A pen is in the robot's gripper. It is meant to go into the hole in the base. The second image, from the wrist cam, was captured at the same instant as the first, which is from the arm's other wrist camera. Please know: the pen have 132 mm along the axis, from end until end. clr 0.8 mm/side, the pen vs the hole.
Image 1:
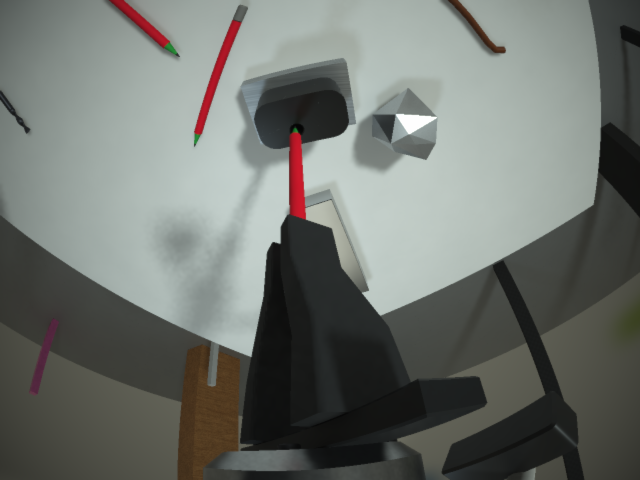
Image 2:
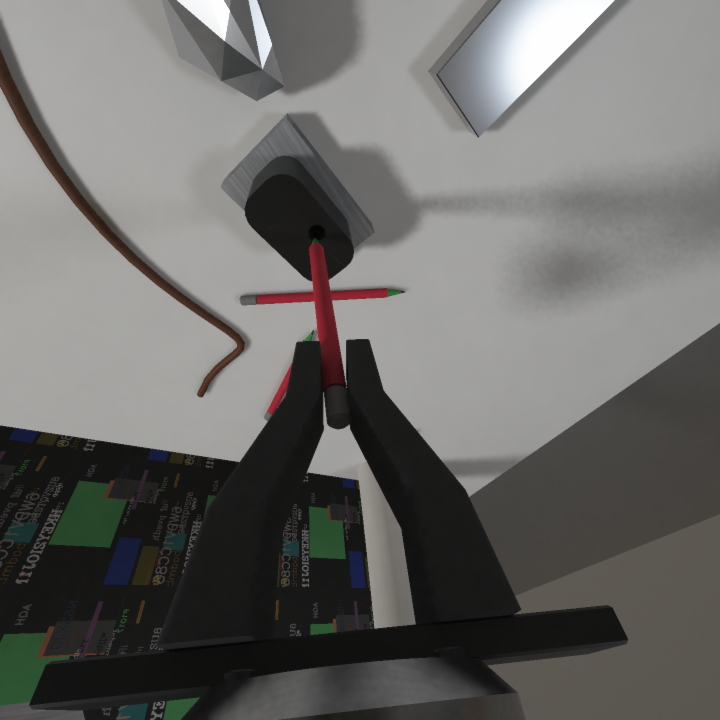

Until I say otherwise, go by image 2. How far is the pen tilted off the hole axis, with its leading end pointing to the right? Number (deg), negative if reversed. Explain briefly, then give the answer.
Leading end at (314,237)
50 mm back along its center line: (320,283)
If it were straight, that would be at (317,284)
The difference has a component of 3.8 px to the right
At about 2.14 px/mm, that's 3.8 / 2.14 = 1.8 mm
Its rear end leans asin(1.8 / 50) = 2° that way, so its leading end points to the left
Answer: -2
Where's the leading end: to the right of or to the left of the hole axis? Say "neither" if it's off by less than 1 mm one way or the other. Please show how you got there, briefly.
Leading end at (314,237), hole at (317,233)
Gap along the axis ≈ 0.2 mm
Pushed straight in, it lands at (314,237)
Its miss has a component of 2.9 px to the left
Scale that way ≈ 1.77 px/mm
Offset = 2.9 / 1.77 = 1.6 mm
Answer: Left
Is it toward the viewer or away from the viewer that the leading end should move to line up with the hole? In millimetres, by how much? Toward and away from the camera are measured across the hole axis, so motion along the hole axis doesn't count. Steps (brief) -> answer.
Image 2: leading end at (314,237), hole at (317,233)
Image 1: leading end at (294,127), hole at (296,130)
Let g be the gap along the axis, d the offset away from image 2's camera, and s the offset to the right in image 2
s ≈ -1.6 mm
In image 2 it looks 2.2 mm out along the axis: 0.41 g + 0.91 d + 0.01 s = 2.2
In image 1 it looks -2.2 mm out along the axis: 0.42 g - 0.42 d + 0.8 s = -2.2
Solving: g = 0.2 mm, d = 2.4 mm
Answer: 2.4 mm toward
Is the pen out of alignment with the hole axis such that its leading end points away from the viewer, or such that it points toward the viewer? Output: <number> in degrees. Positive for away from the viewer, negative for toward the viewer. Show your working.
If it were straight, the pen would be seen about 25° from end-on
It's seen about 24° from end-on
Its rear end leans 25 - 24 = 1° toward the viewer, so its leading end points away from the viewer
Answer: 1
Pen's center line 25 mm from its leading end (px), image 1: (295,144)
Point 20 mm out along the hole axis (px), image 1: (297,143)
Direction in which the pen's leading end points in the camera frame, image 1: [-0.08, -0.75, 0.66]
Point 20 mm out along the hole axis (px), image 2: (318,250)
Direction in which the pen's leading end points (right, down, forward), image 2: [-0.15, -0.68, 0.72]
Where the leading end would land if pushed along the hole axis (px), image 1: (294,127)
